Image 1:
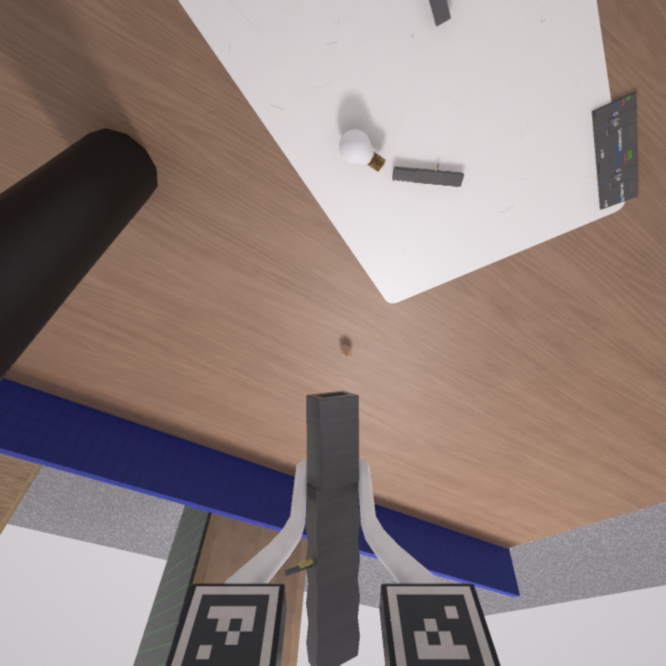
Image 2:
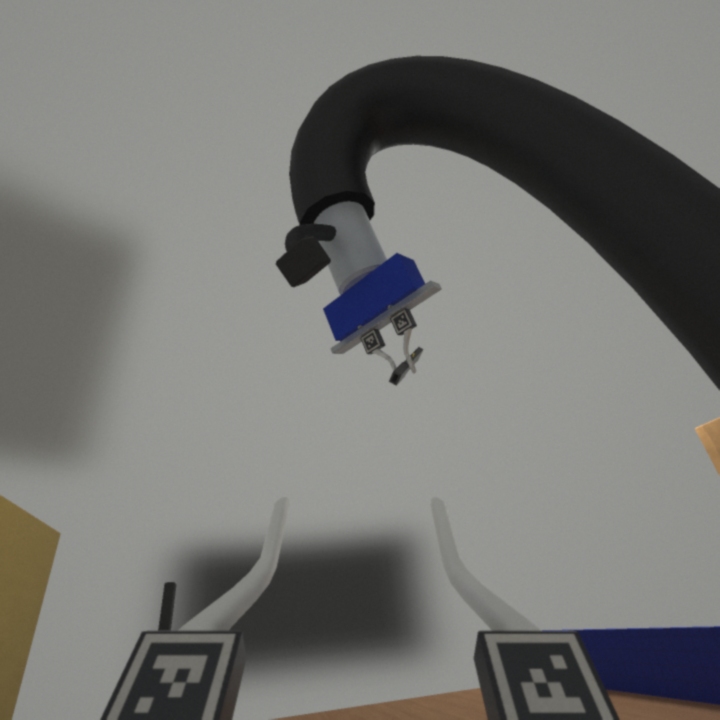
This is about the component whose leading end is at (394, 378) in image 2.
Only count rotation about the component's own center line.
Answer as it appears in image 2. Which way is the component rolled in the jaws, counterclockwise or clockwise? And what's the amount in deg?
counterclockwise, 32°
